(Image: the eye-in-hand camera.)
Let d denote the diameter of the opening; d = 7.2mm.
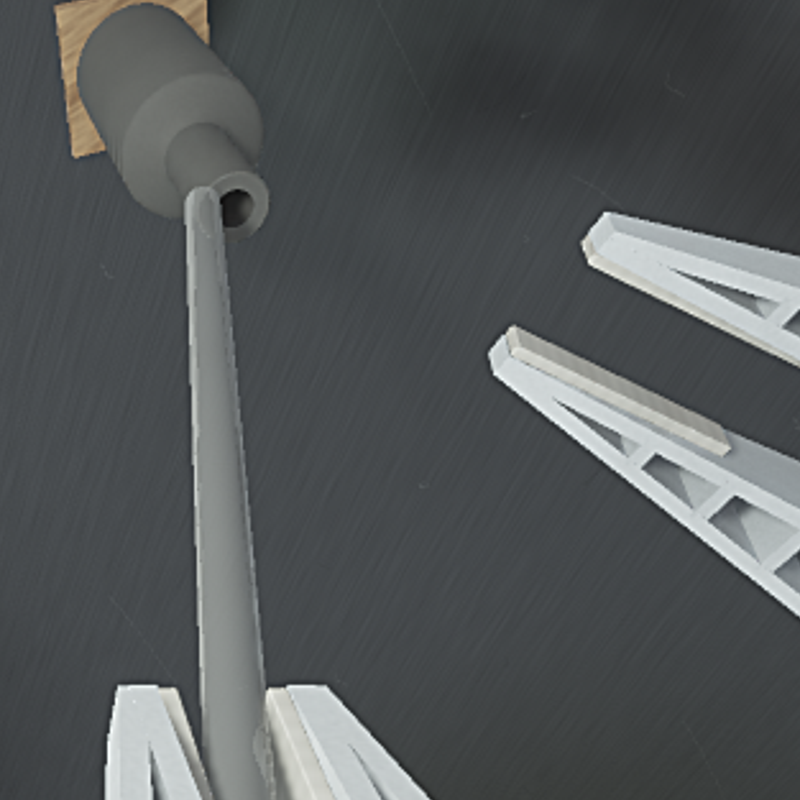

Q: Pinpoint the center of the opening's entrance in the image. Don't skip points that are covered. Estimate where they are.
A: [234, 208]
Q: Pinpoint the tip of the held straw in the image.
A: [202, 203]
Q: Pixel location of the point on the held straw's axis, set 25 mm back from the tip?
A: [205, 251]
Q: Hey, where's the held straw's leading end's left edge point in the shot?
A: [185, 202]
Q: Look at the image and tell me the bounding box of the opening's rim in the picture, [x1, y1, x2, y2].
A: [215, 189, 253, 227]
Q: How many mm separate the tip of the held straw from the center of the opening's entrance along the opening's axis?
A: 3 mm
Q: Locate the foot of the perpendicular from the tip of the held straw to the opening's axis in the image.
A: [238, 214]
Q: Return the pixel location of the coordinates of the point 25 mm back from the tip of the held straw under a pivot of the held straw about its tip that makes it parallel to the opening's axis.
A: [235, 253]
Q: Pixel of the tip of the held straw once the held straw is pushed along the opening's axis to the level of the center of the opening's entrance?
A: [198, 197]
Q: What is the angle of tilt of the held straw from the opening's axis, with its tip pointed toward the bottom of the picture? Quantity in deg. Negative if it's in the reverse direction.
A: 0.4
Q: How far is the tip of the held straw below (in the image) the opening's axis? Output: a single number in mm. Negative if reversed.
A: -2
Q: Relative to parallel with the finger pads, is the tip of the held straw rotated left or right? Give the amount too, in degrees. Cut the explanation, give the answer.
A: 11.5° right
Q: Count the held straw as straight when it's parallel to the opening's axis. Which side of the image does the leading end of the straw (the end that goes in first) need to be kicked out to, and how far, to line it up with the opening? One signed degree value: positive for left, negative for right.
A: 11.5°
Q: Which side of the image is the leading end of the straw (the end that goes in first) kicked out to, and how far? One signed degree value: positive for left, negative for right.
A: -11.5°
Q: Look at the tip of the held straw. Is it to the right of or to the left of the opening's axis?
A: left
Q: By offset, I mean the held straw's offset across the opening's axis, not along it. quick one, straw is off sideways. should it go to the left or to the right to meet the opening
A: to the right
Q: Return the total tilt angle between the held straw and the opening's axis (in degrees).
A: 11.5
